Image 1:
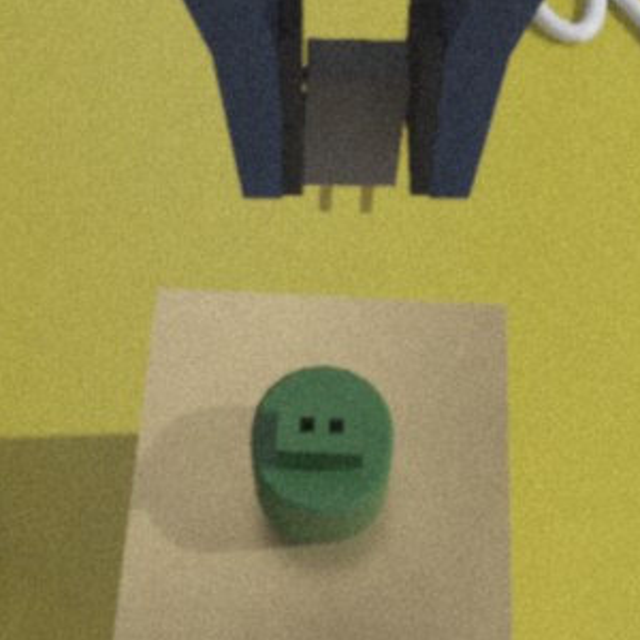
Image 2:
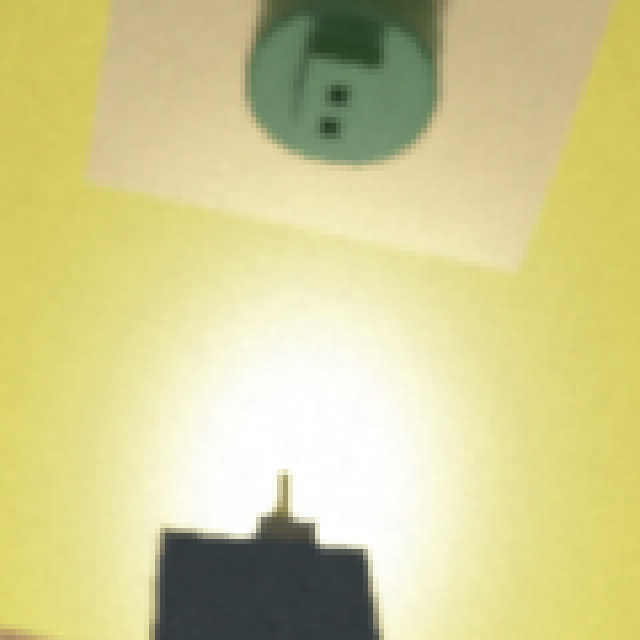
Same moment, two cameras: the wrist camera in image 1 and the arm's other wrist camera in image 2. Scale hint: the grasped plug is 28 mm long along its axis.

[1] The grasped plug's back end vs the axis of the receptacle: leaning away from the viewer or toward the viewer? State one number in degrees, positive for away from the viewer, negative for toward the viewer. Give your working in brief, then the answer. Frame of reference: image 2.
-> Tip at [279, 491]
10 mm back along its center line: [279, 565]
If it were straight, that would be at [270, 561]
The difference has a component of 3.0 px away from the viewer
At about 7.56 px/mm, that's 3.0 / 7.56 = 0.4 mm
Its back end leans asin(0.4 / 10) = 2° that way, so its tip points toward the viewer
Answer: 2
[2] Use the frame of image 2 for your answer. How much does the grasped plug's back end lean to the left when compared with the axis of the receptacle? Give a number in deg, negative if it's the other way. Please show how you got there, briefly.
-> Tip at [279, 491]
10 mm back along its center line: [279, 565]
If it were straight, that would be at [270, 561]
The difference has a component of 9.8 px to the right
At about 10.57 px/mm, that's 9.8 / 10.57 = 0.9 mm
Its back end leans asin(0.9 / 10) = 5° that way, so its tip points to the left
Answer: -5
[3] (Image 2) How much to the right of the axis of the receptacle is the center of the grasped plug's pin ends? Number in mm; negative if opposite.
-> -0.5
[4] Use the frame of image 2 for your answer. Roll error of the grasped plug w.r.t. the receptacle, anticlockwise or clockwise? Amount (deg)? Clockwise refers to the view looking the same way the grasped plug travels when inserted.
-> 3° anticlockwise
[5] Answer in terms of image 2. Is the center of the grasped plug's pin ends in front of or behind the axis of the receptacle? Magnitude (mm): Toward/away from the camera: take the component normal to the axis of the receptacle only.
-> 2.9 mm behind
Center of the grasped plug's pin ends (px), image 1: [345, 207]
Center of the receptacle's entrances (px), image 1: [321, 424]
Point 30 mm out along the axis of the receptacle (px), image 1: [321, 354]
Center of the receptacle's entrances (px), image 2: [334, 111]
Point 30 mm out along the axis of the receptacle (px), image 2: [319, 225]
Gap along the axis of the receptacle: 75.9 mm
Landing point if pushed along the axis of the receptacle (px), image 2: [328, 129]
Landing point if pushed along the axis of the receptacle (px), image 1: [338, 426]
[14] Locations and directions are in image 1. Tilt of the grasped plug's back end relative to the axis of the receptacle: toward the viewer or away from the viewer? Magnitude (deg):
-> 5° away
